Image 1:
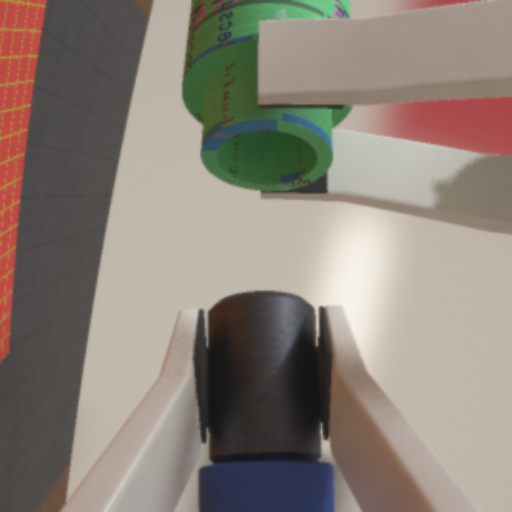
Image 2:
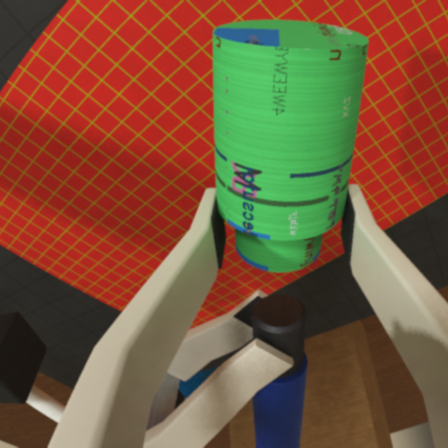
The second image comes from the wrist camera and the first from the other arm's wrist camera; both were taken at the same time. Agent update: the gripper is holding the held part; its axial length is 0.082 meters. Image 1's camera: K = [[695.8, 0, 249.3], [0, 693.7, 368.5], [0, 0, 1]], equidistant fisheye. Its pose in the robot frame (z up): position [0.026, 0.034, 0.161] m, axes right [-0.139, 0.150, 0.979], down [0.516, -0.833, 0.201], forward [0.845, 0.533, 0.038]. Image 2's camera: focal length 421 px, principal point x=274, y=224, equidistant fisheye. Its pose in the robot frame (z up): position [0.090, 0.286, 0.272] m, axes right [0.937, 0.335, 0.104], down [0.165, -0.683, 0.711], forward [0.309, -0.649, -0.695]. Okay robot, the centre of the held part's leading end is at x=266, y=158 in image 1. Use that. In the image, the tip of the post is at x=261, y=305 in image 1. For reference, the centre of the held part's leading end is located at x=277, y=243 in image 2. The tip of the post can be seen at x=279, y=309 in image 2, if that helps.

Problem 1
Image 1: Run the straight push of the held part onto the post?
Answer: No. Swing the held part's rear end 3.1° left and 2.6° toward the camera, pivoting on its leading end. Shift the held part 2.5 mm left and 0.6 mm away from the camera. Then guide it straight on.
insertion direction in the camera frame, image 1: [0.02, 0.97, -0.22]
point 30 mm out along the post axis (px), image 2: x=279, y=259
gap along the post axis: 39.9 mm
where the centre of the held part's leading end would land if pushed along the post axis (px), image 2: x=277, y=313
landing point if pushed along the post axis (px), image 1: x=271, y=304
